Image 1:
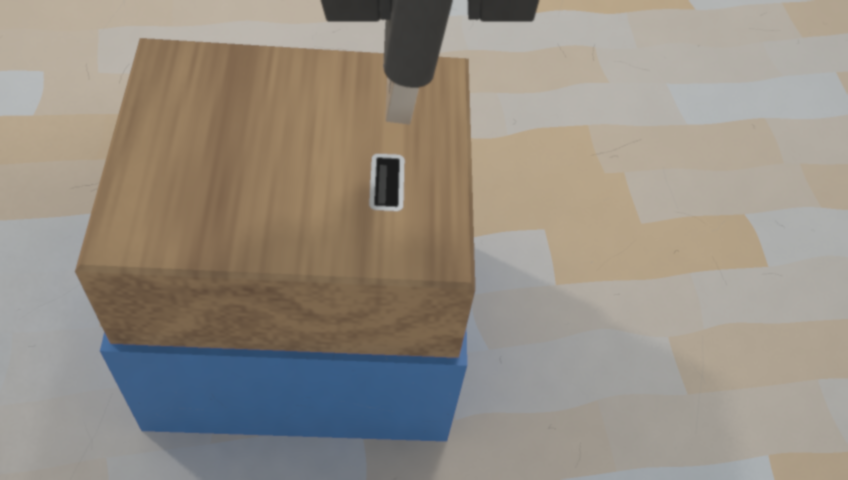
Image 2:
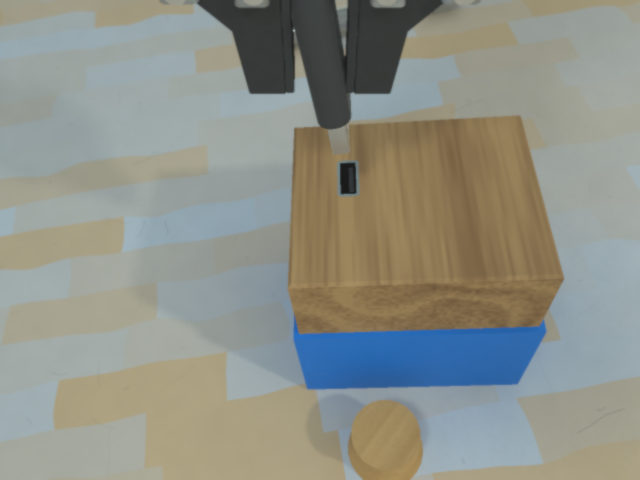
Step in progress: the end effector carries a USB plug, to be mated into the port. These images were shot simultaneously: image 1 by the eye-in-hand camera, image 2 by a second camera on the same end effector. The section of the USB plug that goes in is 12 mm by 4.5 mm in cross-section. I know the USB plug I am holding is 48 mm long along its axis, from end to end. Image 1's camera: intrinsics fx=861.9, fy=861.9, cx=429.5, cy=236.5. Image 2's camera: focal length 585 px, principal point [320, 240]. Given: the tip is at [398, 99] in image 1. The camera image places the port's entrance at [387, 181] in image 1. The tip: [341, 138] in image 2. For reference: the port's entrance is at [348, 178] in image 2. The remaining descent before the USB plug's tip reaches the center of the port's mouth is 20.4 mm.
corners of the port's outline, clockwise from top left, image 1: [376, 157], [400, 158], [398, 207], [373, 206]
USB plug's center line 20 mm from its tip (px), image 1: [416, 14]
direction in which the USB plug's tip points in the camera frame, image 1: [-0.18, 0.55, 0.81]
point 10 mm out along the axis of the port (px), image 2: [346, 155]
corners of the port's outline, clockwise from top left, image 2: [339, 163], [355, 162], [356, 193], [340, 194]
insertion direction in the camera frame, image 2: [0.08, 0.56, 0.82]
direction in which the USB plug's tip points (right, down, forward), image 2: [0.18, 0.56, 0.81]
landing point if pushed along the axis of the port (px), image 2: [344, 186]
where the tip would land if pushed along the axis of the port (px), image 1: [393, 169]
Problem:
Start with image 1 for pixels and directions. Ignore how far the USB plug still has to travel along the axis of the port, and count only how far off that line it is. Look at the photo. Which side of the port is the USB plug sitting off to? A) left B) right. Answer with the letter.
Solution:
B
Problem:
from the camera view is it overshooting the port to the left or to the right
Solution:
to the right
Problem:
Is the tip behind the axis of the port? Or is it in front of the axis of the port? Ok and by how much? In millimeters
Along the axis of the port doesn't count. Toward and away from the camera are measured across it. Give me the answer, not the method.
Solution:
behind, 3.2 mm
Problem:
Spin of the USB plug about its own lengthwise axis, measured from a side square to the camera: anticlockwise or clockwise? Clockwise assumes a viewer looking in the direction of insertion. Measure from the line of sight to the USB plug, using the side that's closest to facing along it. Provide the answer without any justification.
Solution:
anticlockwise
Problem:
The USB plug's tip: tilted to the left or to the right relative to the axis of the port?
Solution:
left
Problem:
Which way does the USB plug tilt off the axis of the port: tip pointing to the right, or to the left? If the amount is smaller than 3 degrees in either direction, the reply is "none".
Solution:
left
